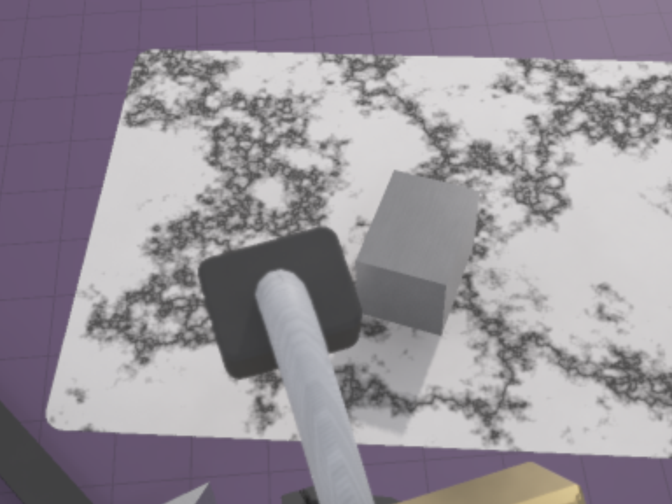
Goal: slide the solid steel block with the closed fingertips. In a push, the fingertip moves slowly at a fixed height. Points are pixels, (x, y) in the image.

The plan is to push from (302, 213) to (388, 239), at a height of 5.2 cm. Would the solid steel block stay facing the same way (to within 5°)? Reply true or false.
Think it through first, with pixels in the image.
In the image, it goes mostly right.
The center of mass is at (417, 252). Projected to the push's height, it's at (418, 229).
The push's line passes below the center of mass.
Pushing right, below the center of mass, turns it counterclockwise.
Answer: false
